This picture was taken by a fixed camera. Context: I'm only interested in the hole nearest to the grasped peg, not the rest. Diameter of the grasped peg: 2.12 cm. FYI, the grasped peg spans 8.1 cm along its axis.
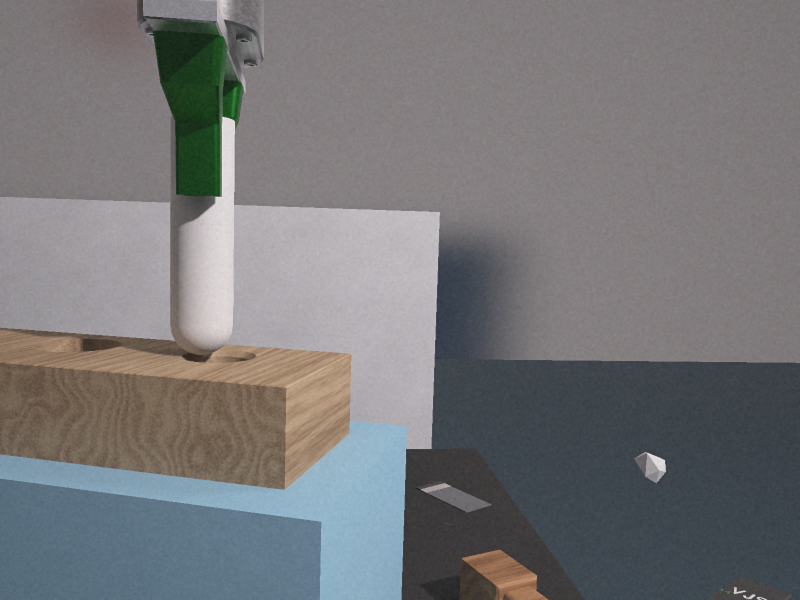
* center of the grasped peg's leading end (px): [201, 353]
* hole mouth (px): [219, 356]
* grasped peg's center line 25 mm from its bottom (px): [202, 282]
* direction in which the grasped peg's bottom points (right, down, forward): [-0.03, 1.00, 0.08]

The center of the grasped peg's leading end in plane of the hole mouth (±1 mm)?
yes
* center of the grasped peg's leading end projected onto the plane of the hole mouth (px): [201, 354]

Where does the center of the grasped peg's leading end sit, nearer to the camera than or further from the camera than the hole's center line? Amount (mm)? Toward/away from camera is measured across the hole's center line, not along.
further, 4.2 mm

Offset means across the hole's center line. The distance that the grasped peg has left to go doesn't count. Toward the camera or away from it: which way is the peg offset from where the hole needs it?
Away

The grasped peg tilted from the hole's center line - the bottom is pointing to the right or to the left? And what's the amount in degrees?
0 degrees

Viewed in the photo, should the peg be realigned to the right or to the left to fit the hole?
Right
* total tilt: 1 degree
